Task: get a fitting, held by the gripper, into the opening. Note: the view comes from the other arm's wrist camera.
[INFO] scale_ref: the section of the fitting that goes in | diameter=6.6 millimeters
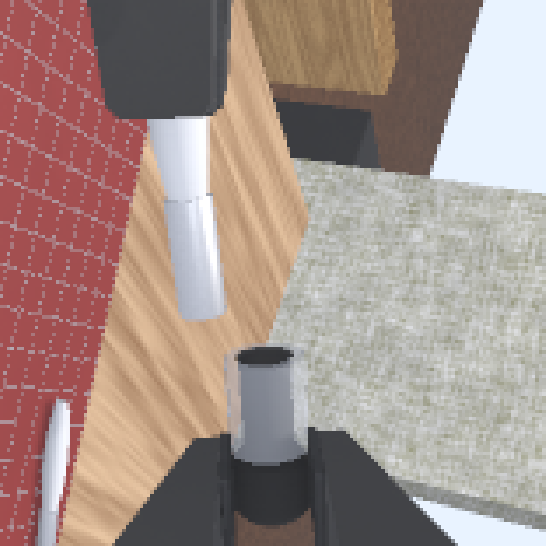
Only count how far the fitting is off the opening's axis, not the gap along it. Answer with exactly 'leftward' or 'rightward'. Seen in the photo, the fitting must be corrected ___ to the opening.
rightward
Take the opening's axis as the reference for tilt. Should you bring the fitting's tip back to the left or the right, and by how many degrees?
The left, 3°
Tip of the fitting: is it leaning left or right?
Right.
